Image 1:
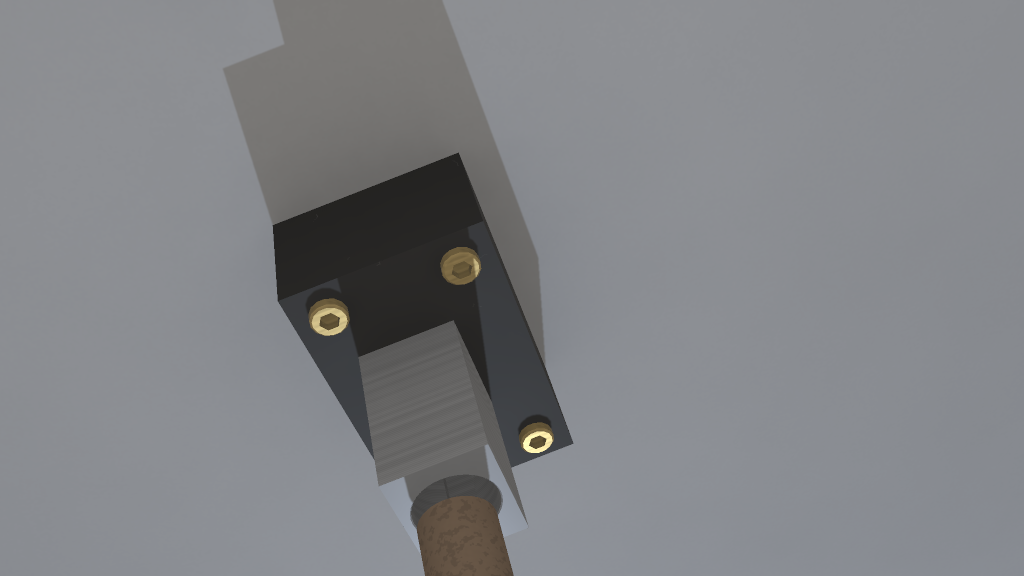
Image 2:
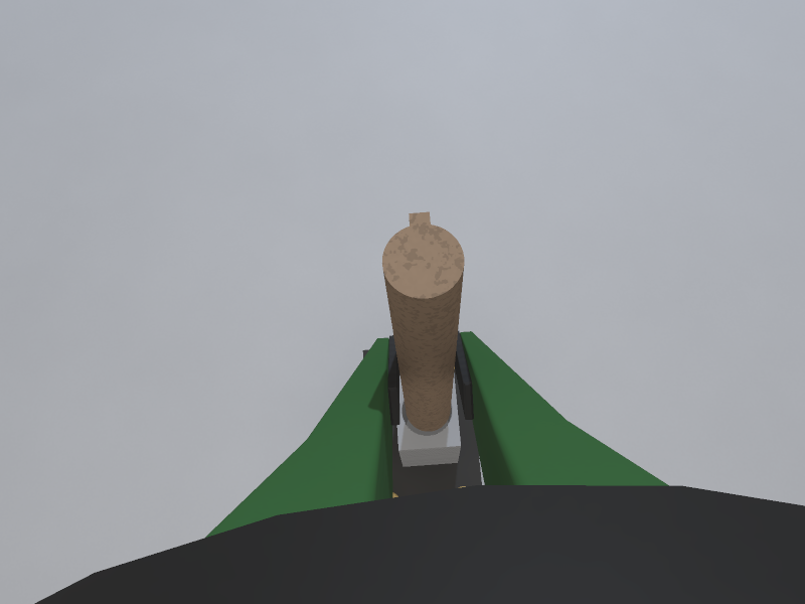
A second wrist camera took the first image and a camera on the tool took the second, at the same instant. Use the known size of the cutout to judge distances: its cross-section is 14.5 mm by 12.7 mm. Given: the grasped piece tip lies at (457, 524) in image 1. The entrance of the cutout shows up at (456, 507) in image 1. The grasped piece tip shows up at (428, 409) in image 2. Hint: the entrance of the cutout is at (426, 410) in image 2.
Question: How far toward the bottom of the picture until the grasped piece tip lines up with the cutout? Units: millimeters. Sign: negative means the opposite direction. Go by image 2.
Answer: -0.5

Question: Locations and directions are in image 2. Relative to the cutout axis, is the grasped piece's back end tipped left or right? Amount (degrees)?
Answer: 0°
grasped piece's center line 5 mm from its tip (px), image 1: (464, 553)
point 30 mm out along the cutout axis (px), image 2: (425, 378)
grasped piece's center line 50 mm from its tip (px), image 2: (426, 347)
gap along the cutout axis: 3.2 mm
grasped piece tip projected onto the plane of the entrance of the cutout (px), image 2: (428, 412)
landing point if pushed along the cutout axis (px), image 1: (453, 506)
